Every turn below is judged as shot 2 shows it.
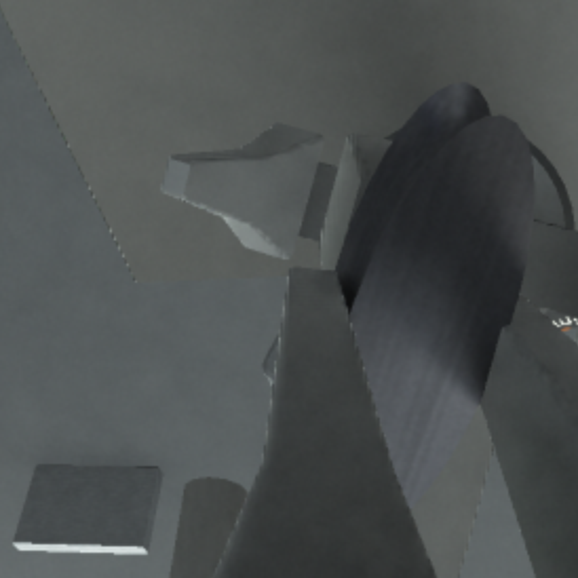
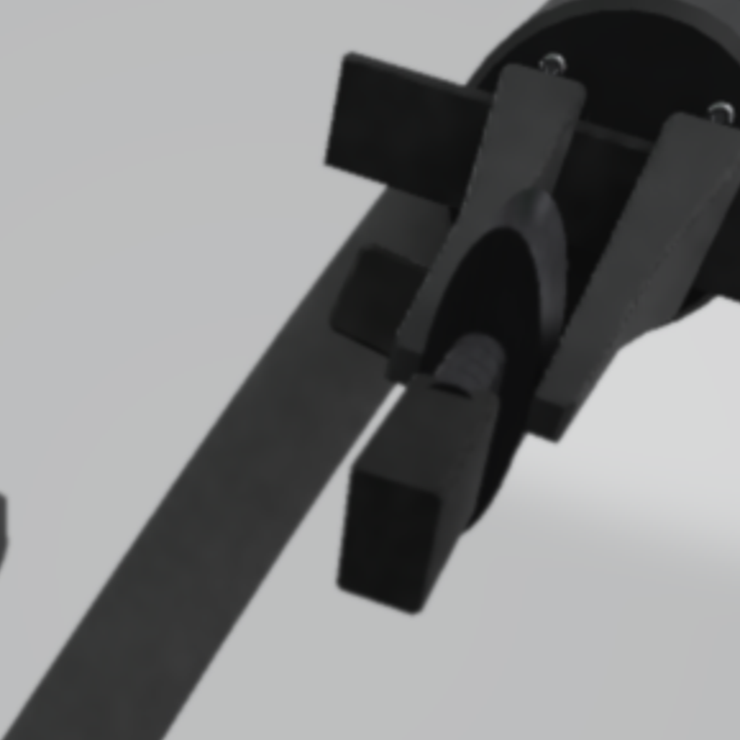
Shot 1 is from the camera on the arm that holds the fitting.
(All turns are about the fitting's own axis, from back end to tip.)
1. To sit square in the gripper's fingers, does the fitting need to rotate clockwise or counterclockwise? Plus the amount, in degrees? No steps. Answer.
clockwise, 6°

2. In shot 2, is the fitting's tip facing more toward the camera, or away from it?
toward
